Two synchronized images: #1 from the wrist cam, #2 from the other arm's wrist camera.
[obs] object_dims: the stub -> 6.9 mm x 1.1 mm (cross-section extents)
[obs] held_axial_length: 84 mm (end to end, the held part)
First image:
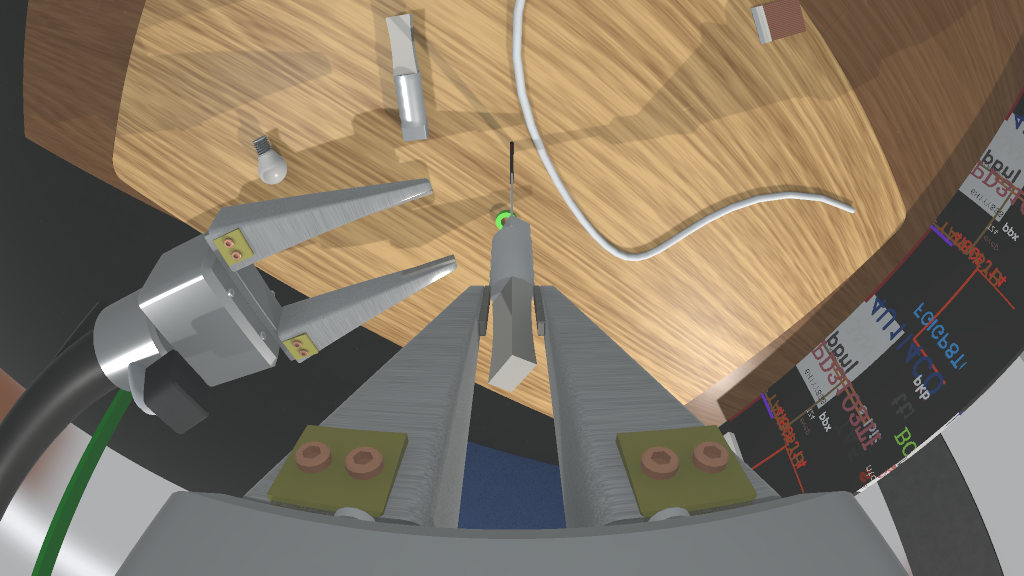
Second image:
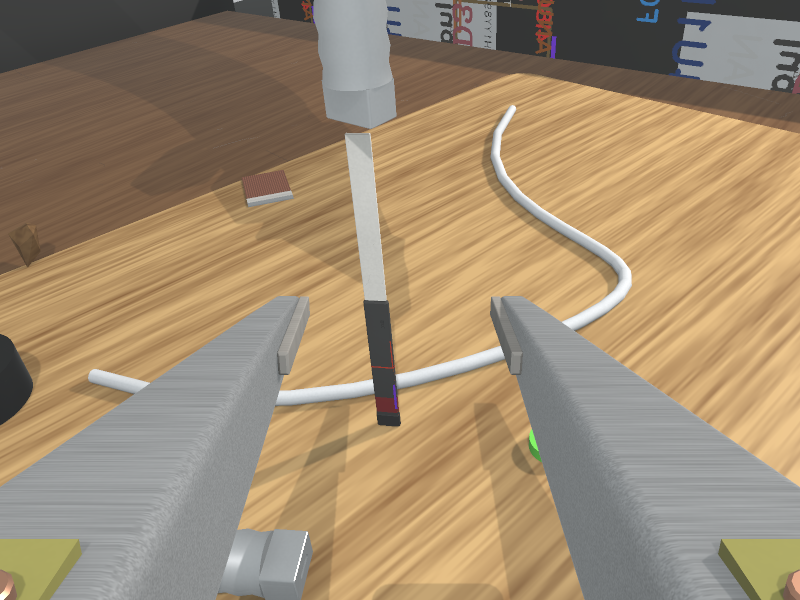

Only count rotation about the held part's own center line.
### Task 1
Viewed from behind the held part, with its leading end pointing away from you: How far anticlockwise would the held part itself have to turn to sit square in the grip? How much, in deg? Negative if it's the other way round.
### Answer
+30
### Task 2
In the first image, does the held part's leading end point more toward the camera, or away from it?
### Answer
away
